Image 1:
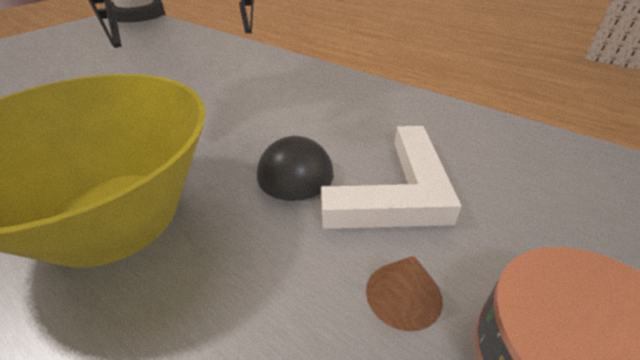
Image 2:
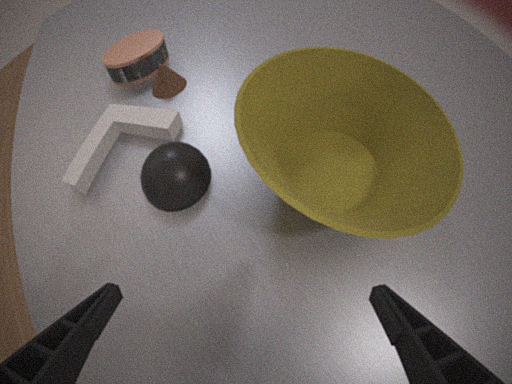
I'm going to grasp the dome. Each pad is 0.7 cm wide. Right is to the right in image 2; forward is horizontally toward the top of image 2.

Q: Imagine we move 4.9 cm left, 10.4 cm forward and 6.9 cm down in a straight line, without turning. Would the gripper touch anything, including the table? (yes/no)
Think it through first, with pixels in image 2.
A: Path of the gripper's tip: [241, 300] to [188, 160]
Height above the table: 8.2 cm to 1.3 cm
After 4.3 cm, a finger hits the bowl at [324, 221].
Answer: yes
